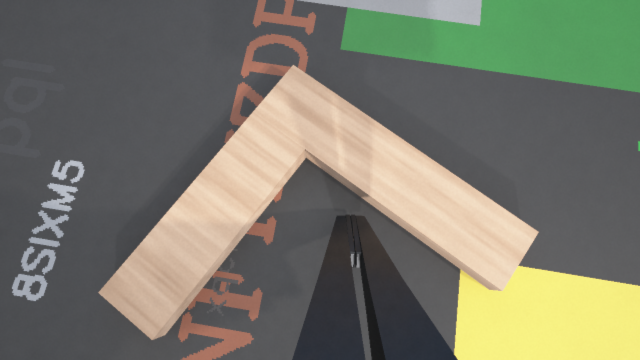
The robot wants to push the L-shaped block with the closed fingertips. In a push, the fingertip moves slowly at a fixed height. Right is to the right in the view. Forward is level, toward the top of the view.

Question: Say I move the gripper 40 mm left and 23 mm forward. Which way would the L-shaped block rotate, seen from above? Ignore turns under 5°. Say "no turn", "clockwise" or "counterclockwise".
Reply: no turn
